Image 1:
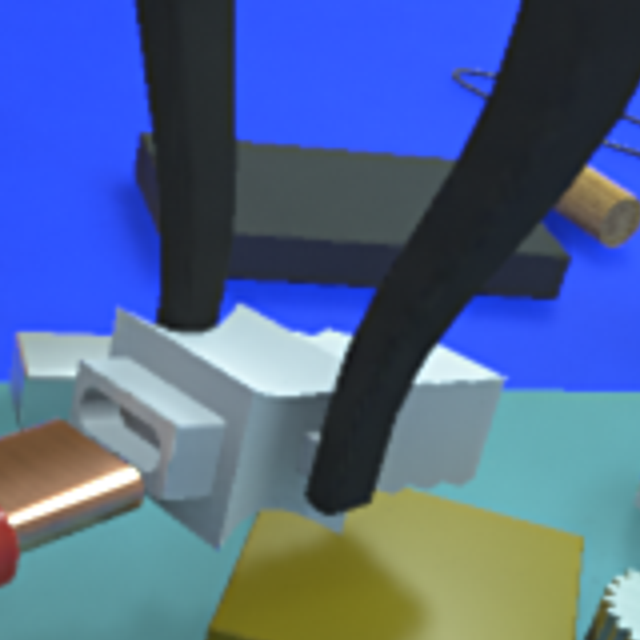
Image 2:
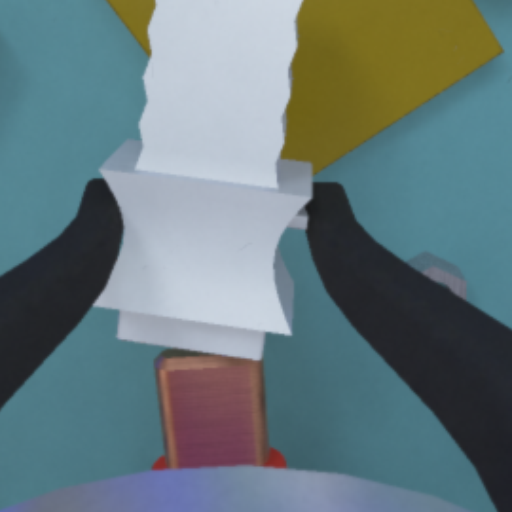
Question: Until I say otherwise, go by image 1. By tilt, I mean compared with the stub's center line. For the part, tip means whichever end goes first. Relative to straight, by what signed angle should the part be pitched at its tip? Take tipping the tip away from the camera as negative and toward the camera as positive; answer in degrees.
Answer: +4.1°

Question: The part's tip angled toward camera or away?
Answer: away

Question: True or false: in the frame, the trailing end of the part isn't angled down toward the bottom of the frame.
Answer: False

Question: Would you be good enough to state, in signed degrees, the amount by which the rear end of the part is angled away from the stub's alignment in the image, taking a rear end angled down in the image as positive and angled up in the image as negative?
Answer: +11.9°

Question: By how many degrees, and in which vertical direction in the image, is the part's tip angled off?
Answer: 11.9° up

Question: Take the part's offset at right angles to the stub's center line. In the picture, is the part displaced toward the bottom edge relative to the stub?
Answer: No

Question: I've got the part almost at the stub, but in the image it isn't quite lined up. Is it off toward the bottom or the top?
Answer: top
